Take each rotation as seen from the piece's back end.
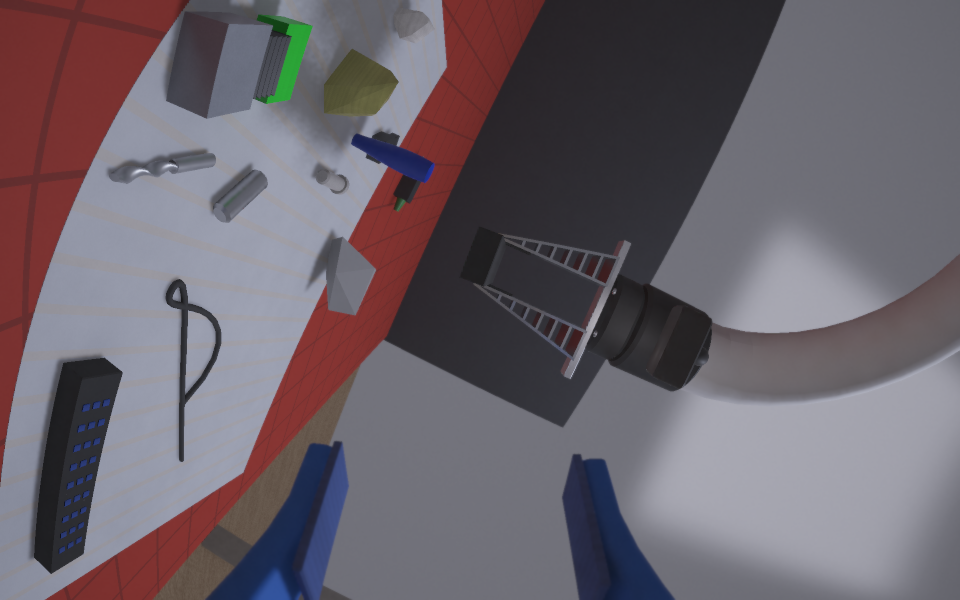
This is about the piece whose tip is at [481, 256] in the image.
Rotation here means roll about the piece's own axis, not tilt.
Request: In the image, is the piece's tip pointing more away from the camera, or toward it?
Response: Toward
